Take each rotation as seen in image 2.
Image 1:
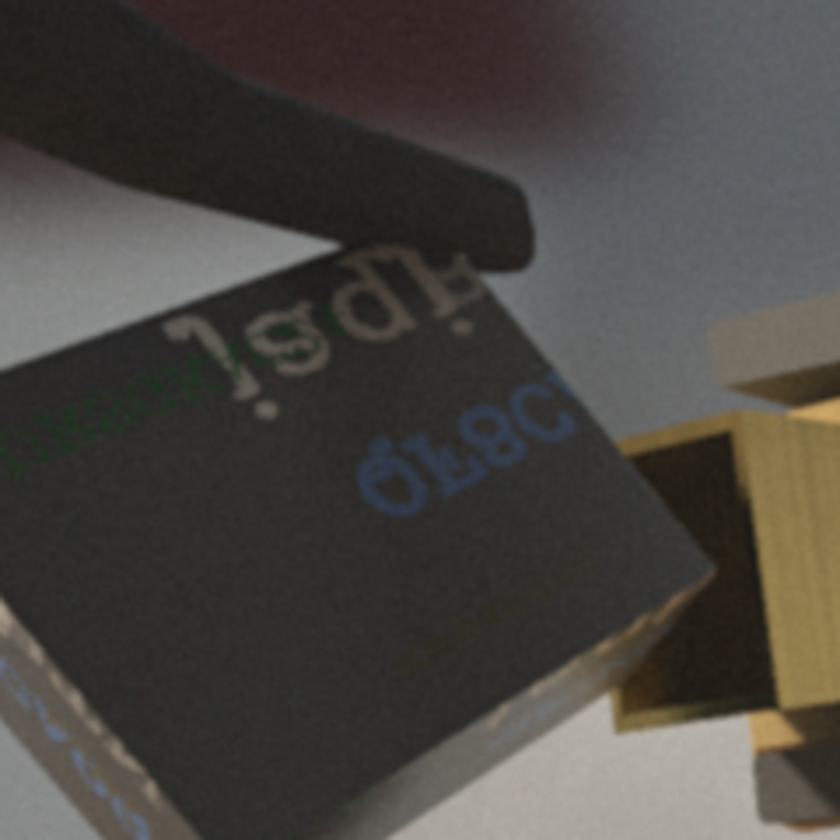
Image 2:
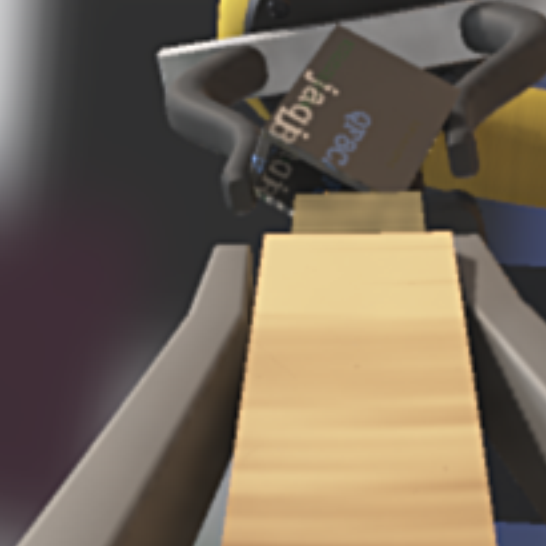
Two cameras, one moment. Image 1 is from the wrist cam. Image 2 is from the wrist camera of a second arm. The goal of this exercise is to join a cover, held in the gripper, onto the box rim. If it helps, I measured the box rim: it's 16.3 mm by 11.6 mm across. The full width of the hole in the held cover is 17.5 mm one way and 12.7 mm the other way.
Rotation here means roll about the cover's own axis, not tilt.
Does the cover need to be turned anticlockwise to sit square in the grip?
yes
